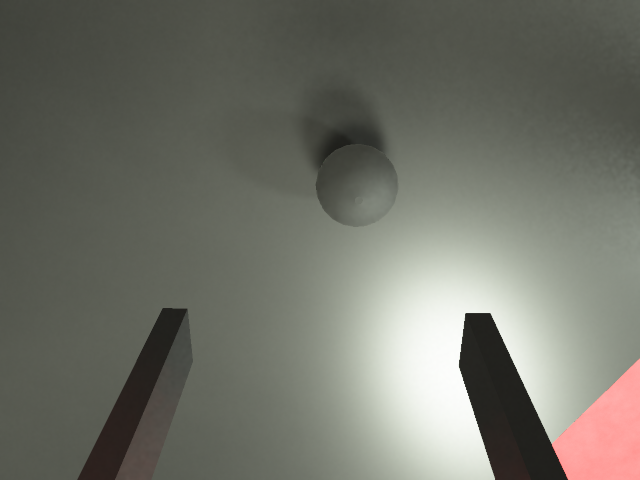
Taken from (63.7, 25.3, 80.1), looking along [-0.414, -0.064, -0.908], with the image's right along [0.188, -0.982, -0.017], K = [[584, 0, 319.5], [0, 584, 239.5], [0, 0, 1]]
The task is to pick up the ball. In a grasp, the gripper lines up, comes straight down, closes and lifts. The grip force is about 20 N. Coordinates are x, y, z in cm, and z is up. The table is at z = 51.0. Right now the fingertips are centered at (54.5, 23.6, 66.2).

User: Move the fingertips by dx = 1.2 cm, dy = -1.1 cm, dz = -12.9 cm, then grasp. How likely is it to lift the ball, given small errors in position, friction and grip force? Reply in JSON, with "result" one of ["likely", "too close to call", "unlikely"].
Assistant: {"result": "too close to call"}

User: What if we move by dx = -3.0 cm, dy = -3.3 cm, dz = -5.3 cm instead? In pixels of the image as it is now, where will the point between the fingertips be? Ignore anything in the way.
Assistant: (394, 334)

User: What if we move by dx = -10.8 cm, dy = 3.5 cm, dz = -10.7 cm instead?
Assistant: (221, 378)

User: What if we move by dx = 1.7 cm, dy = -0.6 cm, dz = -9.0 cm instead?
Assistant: (350, 179)

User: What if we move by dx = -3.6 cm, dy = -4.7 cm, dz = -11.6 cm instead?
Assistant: (407, 276)

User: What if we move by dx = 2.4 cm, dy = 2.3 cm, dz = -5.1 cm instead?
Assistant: (275, 182)

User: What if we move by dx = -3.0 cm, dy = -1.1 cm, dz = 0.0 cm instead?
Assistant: (340, 420)

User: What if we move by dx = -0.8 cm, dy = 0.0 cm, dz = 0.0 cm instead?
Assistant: (320, 357)

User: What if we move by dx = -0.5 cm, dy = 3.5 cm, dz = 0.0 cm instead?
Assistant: (200, 329)
